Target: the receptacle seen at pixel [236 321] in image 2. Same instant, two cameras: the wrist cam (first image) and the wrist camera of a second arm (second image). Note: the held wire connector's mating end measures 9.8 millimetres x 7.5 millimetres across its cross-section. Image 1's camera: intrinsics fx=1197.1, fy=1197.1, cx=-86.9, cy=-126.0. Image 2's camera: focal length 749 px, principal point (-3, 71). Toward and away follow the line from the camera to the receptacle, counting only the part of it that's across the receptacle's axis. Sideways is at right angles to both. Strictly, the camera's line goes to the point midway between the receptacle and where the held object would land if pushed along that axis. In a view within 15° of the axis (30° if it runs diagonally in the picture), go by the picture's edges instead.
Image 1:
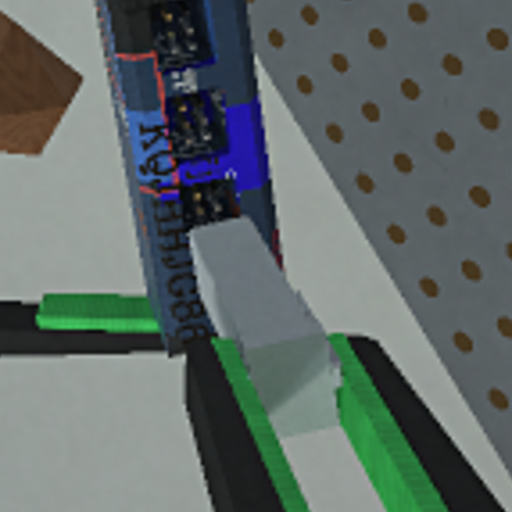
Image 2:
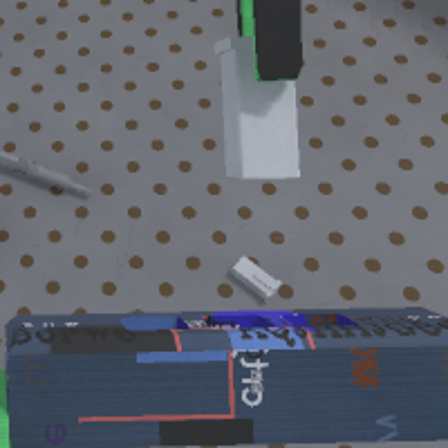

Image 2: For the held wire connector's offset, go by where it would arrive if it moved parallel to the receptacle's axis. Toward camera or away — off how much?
2.1 mm toward the camera.

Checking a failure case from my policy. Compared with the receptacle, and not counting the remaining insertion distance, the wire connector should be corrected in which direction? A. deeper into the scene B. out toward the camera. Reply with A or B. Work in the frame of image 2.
A

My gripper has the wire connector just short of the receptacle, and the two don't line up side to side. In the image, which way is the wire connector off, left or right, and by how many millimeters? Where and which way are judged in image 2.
Right, 5.0 mm

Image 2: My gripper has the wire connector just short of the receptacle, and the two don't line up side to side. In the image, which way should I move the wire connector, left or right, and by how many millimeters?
Left, 5.0 mm
